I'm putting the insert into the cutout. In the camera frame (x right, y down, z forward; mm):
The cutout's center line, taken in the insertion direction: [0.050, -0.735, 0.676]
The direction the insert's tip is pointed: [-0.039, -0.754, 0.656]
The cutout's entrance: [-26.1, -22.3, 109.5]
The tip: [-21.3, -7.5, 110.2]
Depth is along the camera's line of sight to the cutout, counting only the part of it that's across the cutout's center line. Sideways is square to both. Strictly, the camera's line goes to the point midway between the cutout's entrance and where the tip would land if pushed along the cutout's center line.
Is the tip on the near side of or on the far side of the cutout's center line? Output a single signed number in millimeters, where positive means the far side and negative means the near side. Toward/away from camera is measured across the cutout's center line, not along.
7.9
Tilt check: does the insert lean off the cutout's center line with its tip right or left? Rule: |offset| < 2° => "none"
left
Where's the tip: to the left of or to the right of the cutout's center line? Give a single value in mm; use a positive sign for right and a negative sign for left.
8.8
